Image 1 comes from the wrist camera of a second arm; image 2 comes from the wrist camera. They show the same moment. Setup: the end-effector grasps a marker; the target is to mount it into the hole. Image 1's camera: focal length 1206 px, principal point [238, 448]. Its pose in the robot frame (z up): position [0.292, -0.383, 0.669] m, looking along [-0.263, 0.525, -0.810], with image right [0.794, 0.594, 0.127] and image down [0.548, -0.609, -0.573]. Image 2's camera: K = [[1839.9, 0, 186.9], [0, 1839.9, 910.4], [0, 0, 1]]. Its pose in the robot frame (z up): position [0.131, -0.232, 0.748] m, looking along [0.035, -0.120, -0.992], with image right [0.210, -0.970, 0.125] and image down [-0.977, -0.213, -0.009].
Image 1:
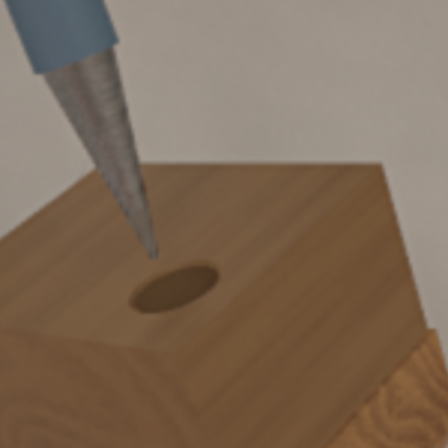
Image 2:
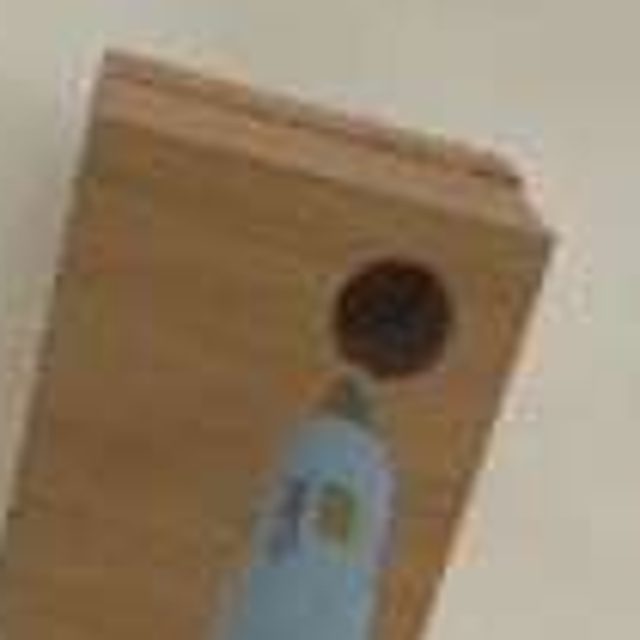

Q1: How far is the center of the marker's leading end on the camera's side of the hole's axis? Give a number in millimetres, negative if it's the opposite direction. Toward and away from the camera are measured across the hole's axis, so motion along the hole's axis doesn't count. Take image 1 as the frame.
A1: -6.7
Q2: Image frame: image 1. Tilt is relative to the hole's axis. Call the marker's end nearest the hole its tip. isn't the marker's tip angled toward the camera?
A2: yes
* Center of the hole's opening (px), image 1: [175, 286]
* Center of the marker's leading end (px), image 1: [155, 257]
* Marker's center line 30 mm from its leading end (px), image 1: [86, 82]
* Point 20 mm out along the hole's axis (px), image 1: [130, 176]
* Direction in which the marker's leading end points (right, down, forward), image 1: [0.34, 0.86, 0.38]
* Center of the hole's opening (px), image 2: [391, 322]
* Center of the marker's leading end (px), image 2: [354, 369]
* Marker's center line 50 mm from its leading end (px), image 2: [311, 542]
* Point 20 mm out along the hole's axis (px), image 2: [406, 364]
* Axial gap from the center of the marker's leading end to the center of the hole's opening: 3.1 mm
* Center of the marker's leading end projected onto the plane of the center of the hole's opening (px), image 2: [353, 363]
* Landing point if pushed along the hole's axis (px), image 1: [161, 273]
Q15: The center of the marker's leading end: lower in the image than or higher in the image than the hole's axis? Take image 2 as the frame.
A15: Lower
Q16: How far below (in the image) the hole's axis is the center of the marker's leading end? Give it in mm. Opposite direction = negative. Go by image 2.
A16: 5.0
